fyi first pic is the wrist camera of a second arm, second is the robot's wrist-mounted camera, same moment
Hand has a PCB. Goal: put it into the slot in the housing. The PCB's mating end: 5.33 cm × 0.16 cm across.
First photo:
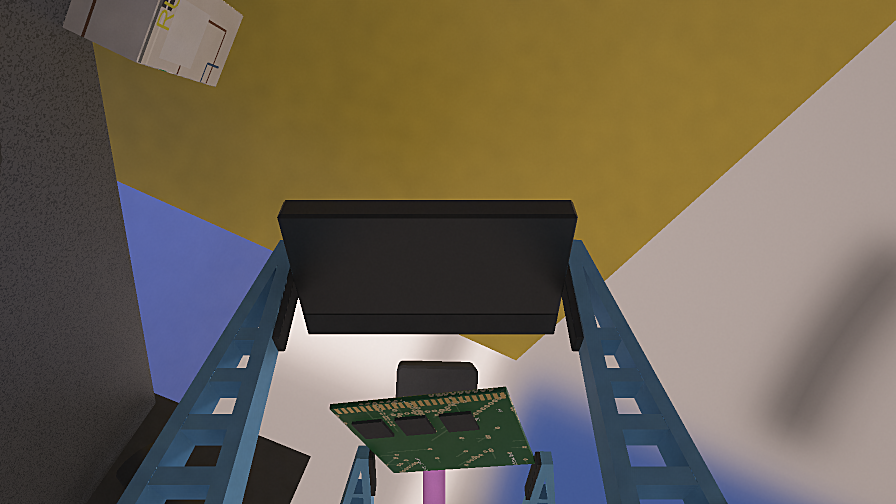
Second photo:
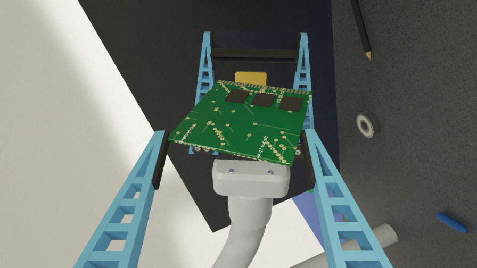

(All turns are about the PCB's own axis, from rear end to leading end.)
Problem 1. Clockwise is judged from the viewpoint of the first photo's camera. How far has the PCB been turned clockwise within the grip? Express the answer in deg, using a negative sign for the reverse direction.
1

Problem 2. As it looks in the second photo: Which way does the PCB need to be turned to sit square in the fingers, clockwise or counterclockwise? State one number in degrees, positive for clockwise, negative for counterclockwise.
1

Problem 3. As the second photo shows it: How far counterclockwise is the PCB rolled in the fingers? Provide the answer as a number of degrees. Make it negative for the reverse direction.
1

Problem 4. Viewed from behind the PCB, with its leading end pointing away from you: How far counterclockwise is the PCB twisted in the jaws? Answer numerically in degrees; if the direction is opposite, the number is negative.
1
